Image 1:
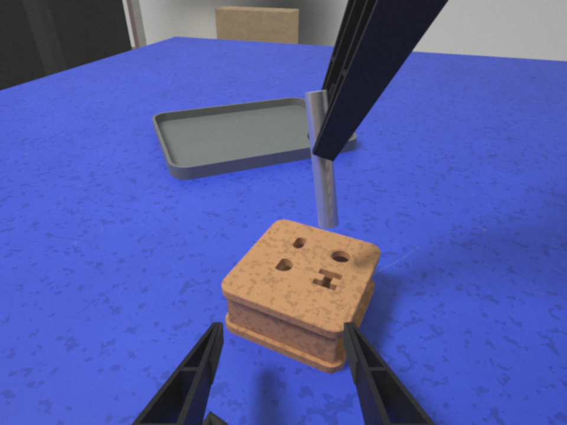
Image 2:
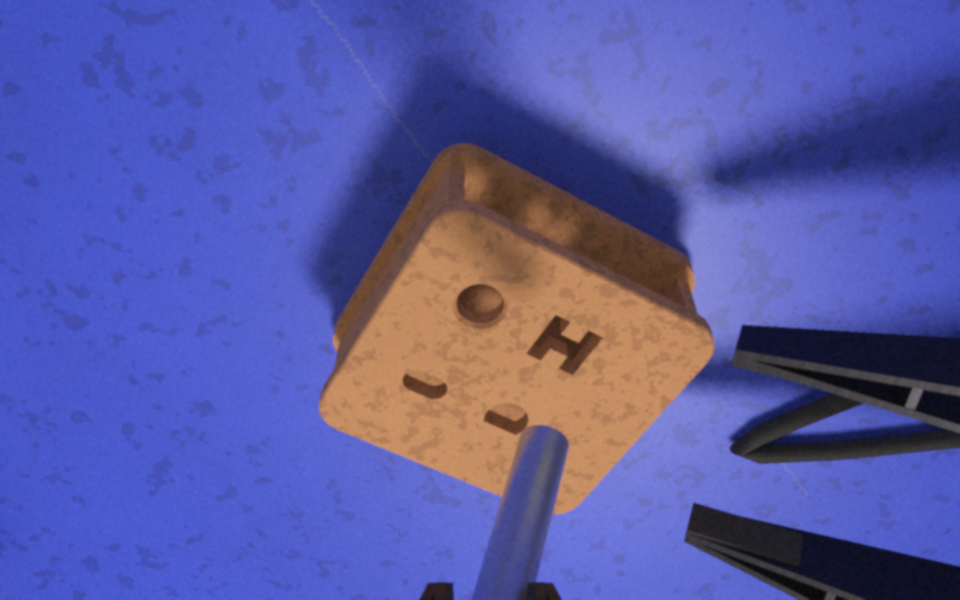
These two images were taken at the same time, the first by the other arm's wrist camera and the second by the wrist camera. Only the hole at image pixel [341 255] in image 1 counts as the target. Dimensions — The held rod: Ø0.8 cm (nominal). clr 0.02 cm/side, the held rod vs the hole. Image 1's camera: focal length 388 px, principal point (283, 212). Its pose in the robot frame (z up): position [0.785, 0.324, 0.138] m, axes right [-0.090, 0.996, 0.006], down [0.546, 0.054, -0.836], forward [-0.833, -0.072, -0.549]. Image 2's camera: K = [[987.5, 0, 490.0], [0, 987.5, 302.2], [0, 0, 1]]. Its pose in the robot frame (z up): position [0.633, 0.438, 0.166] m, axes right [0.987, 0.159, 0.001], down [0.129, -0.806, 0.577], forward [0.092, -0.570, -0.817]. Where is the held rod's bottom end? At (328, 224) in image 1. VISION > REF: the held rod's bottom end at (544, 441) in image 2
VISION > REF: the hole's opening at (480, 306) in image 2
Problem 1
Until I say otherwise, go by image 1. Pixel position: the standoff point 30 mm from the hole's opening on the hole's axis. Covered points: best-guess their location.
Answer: (347, 198)

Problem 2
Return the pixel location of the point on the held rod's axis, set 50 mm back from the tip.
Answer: (315, 93)

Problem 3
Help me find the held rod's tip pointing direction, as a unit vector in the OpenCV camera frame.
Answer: [0.13, 0.93, 0.33]

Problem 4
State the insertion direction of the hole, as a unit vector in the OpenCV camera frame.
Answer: [-0.01, 0.84, 0.55]

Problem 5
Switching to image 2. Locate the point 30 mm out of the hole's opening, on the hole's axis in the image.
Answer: (478, 422)

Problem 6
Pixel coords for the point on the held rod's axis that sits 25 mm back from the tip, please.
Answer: (508, 575)

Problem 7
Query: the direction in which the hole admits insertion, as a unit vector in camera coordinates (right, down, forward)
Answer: [0.00, -0.58, 0.82]

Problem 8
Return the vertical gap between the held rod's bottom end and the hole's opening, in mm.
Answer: 24.6 mm

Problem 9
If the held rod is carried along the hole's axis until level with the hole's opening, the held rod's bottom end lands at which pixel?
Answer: (538, 347)

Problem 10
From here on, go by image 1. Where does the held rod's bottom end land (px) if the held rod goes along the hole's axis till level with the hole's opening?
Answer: (324, 271)

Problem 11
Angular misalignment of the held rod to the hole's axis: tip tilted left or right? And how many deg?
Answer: Right, 10 degrees

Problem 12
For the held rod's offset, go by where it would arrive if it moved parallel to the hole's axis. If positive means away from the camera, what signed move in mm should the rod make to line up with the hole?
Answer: +12.2 mm

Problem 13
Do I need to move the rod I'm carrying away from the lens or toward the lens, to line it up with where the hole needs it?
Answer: I need to move it away from the lens.

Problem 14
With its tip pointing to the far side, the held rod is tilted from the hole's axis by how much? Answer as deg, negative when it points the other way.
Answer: -12

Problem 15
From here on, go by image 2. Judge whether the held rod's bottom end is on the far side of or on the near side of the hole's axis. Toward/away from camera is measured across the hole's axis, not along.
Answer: Far side
